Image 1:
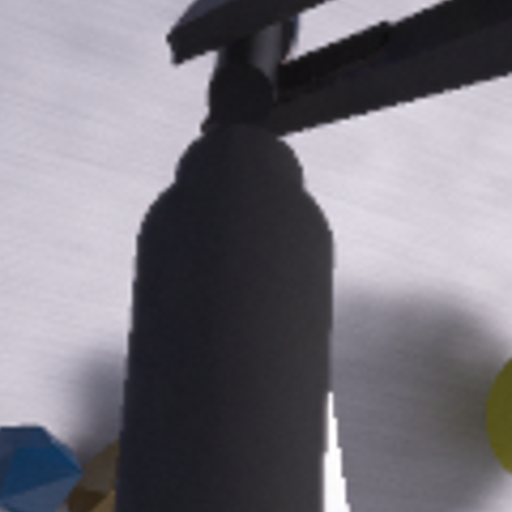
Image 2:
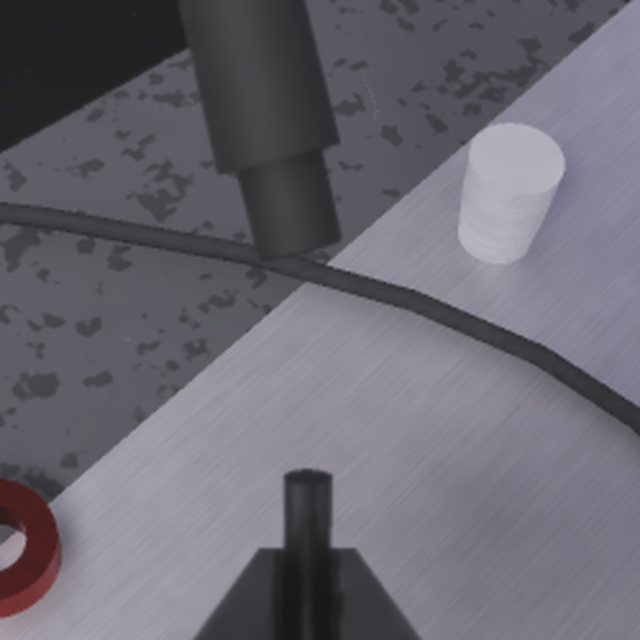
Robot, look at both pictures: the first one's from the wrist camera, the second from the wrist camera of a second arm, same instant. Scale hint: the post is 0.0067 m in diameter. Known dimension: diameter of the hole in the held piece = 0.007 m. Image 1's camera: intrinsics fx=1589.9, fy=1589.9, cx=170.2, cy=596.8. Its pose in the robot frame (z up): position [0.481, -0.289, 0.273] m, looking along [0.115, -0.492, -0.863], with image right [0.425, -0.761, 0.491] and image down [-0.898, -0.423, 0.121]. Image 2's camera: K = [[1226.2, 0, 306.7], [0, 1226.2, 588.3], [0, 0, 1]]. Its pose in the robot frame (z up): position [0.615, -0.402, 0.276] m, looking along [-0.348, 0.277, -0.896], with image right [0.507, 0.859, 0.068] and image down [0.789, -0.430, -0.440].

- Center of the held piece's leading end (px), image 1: (239, 182)
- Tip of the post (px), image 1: (240, 97)
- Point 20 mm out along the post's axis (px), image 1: (230, 146)
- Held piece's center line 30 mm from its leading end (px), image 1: (226, 403)
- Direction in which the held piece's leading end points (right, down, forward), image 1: [0.06, -0.70, 0.72]
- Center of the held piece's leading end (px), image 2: (300, 251)
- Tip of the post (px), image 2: (308, 476)
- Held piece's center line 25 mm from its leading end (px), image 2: (249, 35)
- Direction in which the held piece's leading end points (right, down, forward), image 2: [0.24, 0.92, 0.32]
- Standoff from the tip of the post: 29.6 mm
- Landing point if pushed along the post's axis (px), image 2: (300, 478)
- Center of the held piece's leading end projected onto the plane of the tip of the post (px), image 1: (252, 103)
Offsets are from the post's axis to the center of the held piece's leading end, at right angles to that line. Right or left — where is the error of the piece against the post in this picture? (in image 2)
Left
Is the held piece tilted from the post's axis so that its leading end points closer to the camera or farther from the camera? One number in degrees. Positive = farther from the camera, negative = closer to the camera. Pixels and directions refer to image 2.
-5
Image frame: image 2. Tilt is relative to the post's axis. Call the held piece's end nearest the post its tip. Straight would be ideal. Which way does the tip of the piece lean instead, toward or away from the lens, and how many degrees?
Toward the lens, 5°
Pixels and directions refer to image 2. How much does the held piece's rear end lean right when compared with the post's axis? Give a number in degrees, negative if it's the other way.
-14
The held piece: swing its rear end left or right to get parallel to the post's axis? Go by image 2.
Right
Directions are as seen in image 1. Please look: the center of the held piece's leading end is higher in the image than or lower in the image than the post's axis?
Lower
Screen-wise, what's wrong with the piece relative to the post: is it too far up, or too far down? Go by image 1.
It's too far down on the screen.
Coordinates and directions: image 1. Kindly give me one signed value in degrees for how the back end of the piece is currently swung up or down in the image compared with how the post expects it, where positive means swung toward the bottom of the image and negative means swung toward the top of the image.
+15°
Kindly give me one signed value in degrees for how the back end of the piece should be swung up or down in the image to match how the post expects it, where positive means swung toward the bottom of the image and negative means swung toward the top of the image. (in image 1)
-15°
